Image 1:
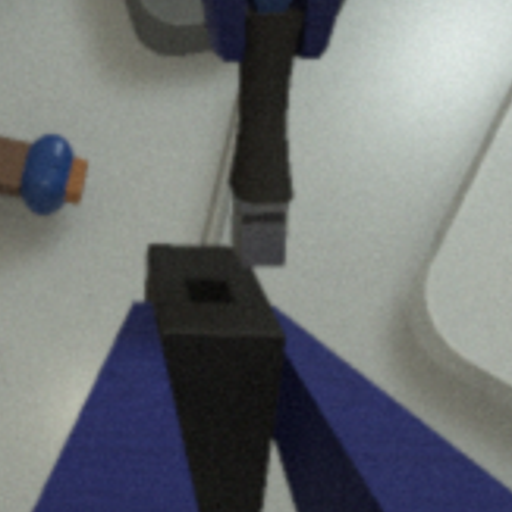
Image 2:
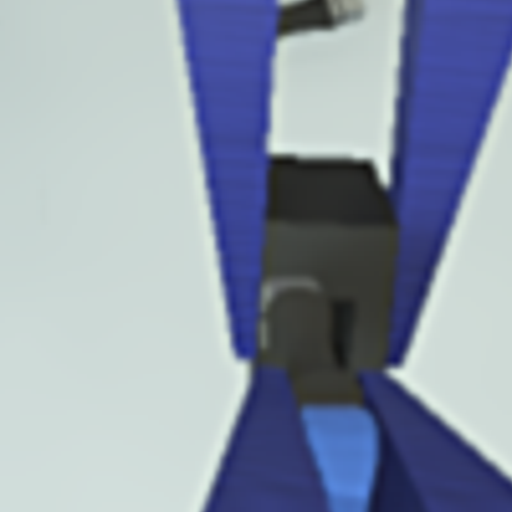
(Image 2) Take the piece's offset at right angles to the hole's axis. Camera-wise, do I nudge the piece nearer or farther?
farther
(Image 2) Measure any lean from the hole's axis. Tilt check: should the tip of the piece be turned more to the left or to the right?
right
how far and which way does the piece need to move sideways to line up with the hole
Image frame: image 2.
5.7 mm right
